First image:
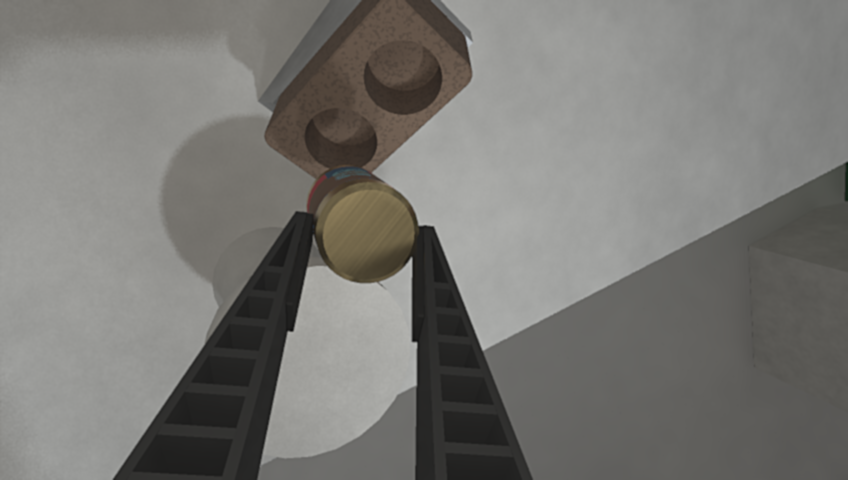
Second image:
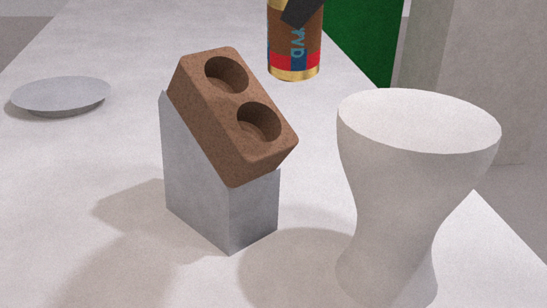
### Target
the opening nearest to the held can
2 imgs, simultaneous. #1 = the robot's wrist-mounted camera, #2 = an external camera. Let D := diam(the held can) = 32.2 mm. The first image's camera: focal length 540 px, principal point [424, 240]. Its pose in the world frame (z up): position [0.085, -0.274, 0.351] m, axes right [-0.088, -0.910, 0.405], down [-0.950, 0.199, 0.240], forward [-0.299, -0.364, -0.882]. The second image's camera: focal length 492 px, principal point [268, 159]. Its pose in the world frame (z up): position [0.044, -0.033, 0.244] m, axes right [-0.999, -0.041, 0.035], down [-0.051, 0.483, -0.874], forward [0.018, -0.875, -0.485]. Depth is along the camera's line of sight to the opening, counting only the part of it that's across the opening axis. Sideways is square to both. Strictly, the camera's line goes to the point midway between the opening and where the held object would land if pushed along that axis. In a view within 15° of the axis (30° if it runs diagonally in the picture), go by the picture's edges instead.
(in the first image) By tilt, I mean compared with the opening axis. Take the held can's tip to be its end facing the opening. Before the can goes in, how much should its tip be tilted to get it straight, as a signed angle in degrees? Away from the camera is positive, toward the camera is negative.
-30°
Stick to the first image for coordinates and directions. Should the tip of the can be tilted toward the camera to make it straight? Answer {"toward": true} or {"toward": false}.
{"toward": true}
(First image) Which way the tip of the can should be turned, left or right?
It should be turned to the right.
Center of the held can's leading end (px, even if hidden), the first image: [346, 204]
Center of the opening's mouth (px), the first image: [341, 141]
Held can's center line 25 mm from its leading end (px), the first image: [355, 216]
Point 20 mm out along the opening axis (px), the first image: [336, 165]
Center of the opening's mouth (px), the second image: [259, 121]
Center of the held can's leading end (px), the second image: [293, 71]
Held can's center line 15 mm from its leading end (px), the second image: [293, 48]
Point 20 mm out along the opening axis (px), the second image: [271, 103]
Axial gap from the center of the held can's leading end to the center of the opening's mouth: 46.7 mm
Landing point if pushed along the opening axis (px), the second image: [262, 114]
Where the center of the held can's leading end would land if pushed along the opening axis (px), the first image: [356, 143]
